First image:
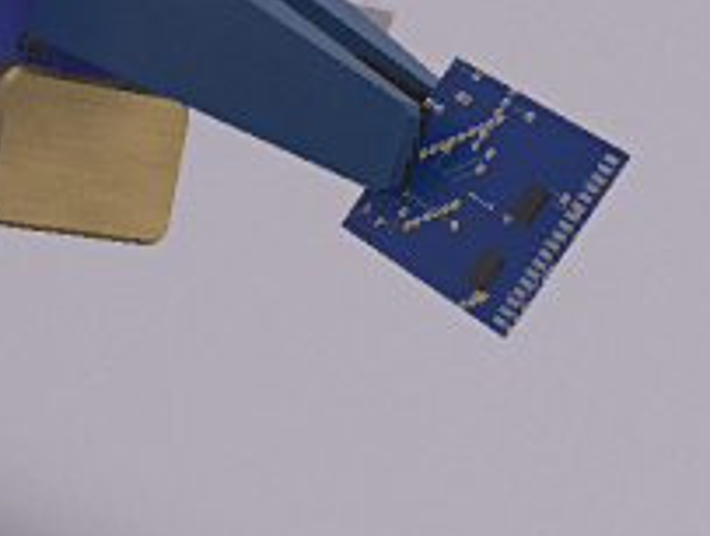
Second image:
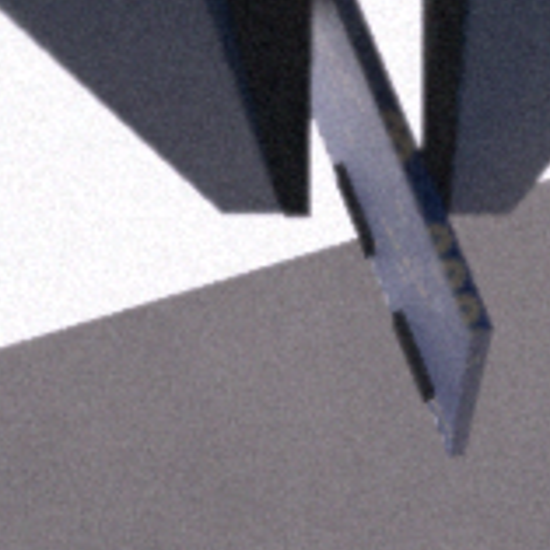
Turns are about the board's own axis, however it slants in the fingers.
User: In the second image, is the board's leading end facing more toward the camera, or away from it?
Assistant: away
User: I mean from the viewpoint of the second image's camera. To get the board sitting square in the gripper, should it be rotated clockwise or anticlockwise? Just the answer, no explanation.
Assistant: clockwise
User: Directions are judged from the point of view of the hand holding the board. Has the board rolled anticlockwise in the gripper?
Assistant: yes
